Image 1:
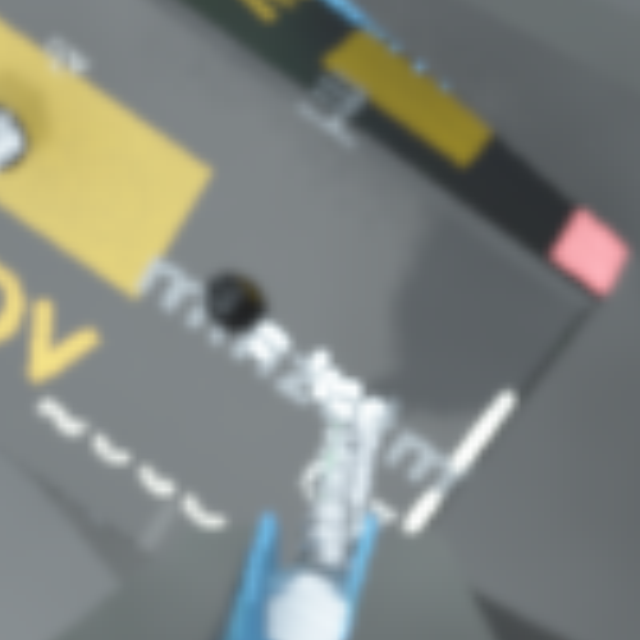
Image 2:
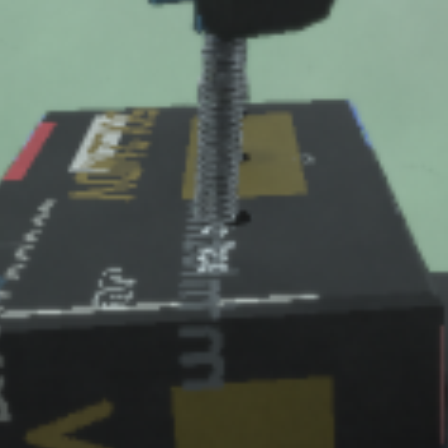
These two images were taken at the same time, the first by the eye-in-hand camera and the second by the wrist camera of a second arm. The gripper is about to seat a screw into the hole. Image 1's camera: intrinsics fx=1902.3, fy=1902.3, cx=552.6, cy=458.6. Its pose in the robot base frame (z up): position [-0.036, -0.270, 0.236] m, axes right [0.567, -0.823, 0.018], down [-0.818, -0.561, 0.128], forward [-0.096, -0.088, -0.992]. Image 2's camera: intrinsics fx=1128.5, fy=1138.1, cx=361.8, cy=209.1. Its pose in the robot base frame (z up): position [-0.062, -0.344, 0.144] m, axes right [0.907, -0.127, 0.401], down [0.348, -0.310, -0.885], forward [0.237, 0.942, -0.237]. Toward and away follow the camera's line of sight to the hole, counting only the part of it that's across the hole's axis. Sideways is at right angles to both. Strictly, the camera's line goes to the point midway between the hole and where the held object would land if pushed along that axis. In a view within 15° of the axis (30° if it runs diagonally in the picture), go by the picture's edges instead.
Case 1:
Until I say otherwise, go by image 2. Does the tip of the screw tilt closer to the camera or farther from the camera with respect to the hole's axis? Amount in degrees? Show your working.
If it were straight, the screw would be seen about 72° from end-on
It's seen about 62° from end-on
Its tail end leans 72 - 62 = 10° closer to the camera, so its tip points farther from the camera
So: 10° farther
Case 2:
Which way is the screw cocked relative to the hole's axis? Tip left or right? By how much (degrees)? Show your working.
Tip at (214, 216)
10 mm back along its center line: (223, 79)
If it were straight, that would be at (206, 72)
The difference has a component of 16.5 px right
At about 15.34 px/mm, that's 16.5 / 15.34 = 1.1 mm
Its tail end leans asin(1.1 / 10) = 6° that way, so its tip points left
So: 6° left
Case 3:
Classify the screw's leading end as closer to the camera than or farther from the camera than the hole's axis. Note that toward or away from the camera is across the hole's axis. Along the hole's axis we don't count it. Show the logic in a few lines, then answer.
Image 2: tip at (214, 216), hole at (226, 218)
Image 1: tip at (353, 437), hole at (234, 304)
Let g be the gap along the axis, d the offset away from image 2's camera, and s the offset to the right in image 2
s ≈ -0.8 mm
In image 2 it looks 0.2 mm out along the axis: 0.95 g + 0.32 d = 0.2
In image 1 it looks 10.6 mm across the axis (right is positive): -0.98 d - 0.19 s = 10.6
Solving: g = 3.8 mm, d = -10.7 mm
So: Closer
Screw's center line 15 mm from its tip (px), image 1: (322, 566)
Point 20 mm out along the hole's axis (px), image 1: (95, 452)
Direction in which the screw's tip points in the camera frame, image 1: [0.02, -0.47, 0.88]
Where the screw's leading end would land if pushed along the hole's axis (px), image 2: (218, 267)
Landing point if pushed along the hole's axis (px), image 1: (372, 410)
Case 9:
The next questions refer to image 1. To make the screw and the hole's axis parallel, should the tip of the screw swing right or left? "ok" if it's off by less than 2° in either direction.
Right
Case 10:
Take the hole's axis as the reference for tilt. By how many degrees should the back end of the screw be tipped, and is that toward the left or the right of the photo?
9°, toward the left.
